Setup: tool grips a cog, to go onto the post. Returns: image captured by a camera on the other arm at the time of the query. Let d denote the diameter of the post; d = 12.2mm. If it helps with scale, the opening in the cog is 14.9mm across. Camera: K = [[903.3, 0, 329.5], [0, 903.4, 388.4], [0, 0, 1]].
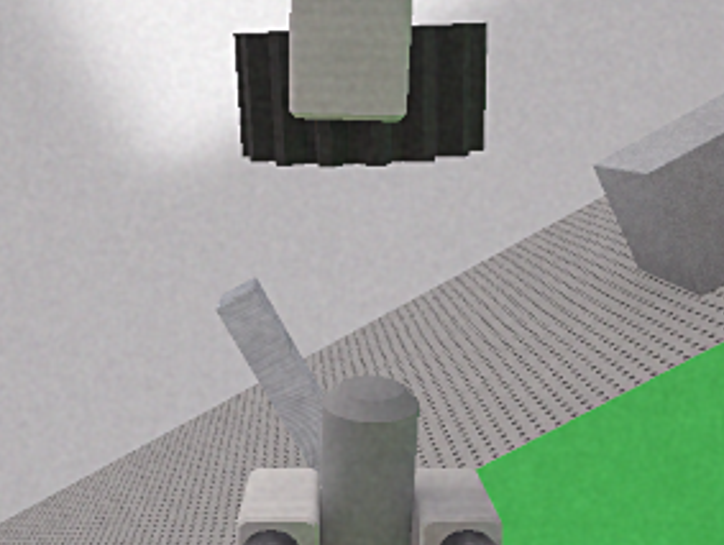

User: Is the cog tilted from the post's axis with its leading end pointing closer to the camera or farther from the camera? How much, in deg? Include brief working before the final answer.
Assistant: If it were straight, the cog would be seen about 82° from end-on
It's seen about 83° from end-on
Its rear end leans 83 - 82 = 1° farther from the camera, so its leading end points closer to the camera
Final answer: 1° closer
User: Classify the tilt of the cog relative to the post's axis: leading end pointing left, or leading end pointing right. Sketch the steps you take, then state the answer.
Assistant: Leading end at (362, 150)
10 mm back along its center line: (360, 55)
If it were straight, that would be at (366, 55)
The difference has a component of 5.7 px left
At about 9.23 px/mm, that's 5.7 / 9.23 = 0.6 mm
Its rear end leans asin(0.6 / 10) = 3° that way, so its leading end points right
Final answer: right
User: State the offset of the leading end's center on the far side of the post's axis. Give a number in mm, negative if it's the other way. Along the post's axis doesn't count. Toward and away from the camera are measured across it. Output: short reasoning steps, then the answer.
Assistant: Leading end at (362, 150), post at (371, 387)
Gap along the axis ≈ 28.7 mm
Pushed straight on, it lands at (354, 385)
Its miss has a component of 1.1 px farther from the camera
Scale that way ≈ 3.06 px/mm
Offset = 1.1 / 3.06 = 0.4 mm
Final answer: 0.4
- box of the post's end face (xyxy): [338, 375, 404, 400]
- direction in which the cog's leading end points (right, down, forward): [0.04, 0.93, 0.37]
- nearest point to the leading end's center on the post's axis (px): (381, 151)
